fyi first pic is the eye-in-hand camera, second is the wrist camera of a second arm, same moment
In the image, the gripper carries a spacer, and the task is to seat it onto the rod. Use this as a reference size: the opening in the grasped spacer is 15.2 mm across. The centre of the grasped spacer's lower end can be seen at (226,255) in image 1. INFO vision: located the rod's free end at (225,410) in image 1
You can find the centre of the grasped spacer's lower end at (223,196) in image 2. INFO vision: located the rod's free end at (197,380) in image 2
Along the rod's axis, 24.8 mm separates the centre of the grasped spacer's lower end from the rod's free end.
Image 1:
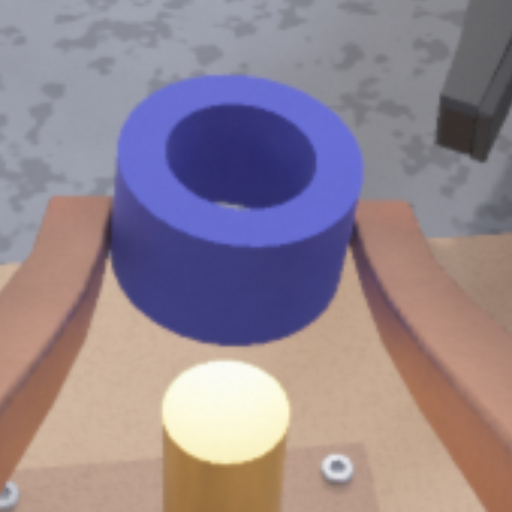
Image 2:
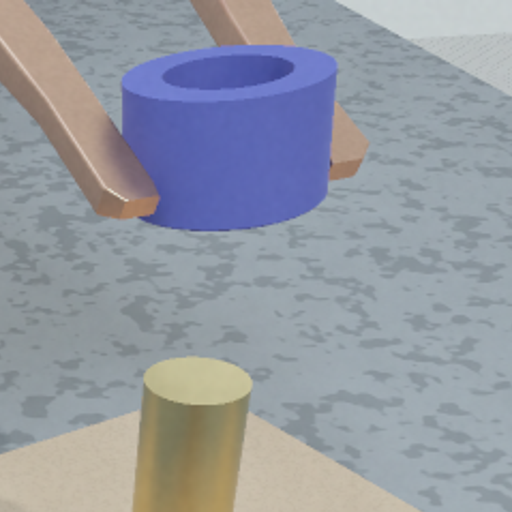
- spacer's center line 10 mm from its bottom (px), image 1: (236,187)
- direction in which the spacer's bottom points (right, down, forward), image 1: [-0.11, 0.80, 0.60]
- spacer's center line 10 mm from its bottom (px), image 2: (226,112)
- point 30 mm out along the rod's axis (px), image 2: (224,154)
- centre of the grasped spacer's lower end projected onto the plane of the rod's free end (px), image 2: (201,379)
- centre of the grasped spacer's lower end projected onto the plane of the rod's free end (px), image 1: (220,410)

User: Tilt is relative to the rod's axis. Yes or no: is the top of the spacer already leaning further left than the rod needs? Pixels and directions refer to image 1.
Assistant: no

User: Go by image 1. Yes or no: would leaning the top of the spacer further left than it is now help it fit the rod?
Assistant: yes

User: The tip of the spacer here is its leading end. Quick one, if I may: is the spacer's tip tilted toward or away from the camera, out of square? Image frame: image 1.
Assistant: Away

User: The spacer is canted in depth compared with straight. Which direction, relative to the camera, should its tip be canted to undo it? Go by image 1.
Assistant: Toward the camera

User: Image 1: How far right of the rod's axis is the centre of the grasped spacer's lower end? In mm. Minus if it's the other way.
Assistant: -0.6

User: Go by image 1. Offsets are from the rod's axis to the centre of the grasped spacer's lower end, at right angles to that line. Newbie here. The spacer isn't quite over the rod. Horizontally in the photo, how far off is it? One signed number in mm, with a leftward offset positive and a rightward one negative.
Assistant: +0.6 mm

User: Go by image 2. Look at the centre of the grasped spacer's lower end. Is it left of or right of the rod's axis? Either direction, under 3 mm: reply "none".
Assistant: none

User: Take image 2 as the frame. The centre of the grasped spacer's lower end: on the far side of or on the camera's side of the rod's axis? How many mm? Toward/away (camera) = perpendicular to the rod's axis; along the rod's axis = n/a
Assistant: 0.4 mm to the far side
